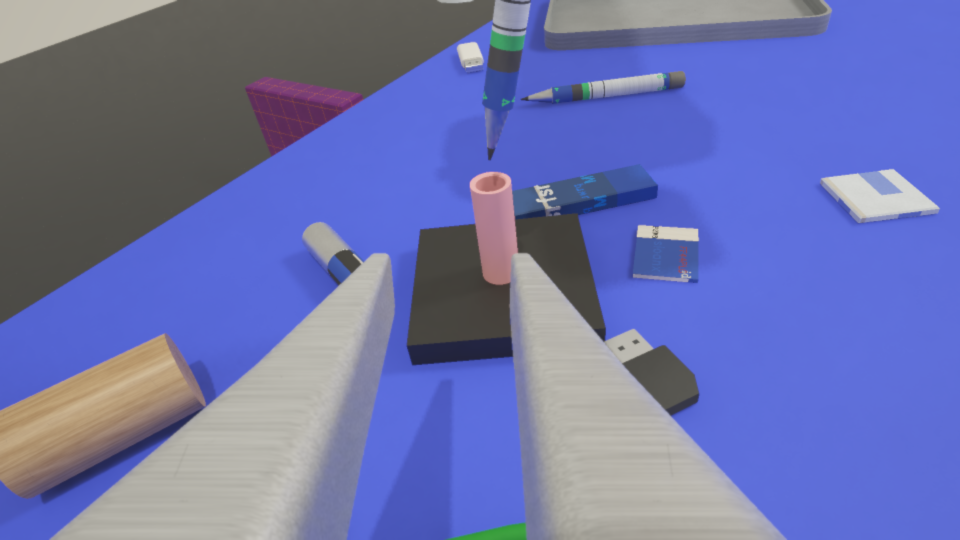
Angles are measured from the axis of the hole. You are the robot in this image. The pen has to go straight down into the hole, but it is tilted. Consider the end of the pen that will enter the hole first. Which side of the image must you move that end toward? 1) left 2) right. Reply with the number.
2
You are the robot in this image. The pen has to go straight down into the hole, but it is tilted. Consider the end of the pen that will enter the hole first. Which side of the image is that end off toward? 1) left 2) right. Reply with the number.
1
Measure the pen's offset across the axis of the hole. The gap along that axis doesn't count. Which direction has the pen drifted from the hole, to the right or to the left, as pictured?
It has drifted to the right.
